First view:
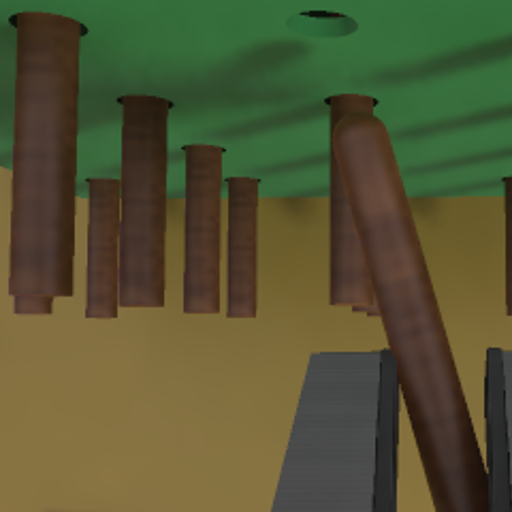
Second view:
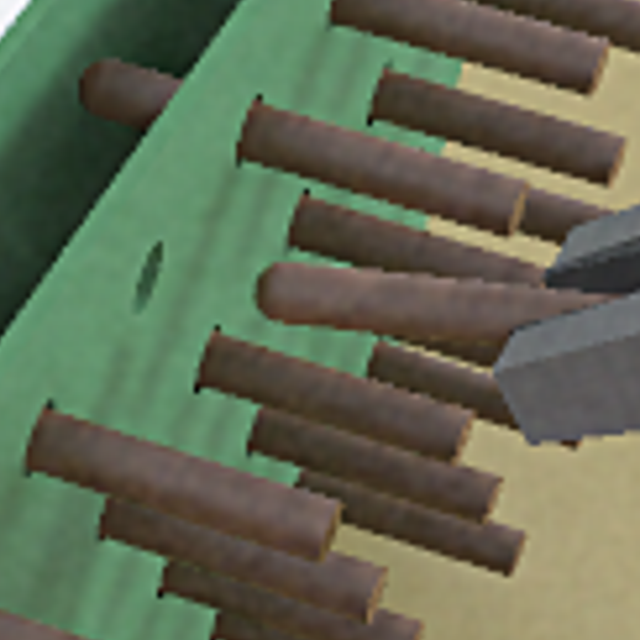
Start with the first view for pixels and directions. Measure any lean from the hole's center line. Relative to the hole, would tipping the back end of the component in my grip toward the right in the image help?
No
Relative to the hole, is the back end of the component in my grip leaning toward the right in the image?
Yes
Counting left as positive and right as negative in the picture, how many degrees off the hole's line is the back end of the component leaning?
-15.3°
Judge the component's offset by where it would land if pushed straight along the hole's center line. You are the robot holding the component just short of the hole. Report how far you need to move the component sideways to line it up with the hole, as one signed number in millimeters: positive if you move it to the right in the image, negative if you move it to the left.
-2.9 mm
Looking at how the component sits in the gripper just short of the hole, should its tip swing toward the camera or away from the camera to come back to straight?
Its tip should swing 4.1° toward the camera.
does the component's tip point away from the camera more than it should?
yes
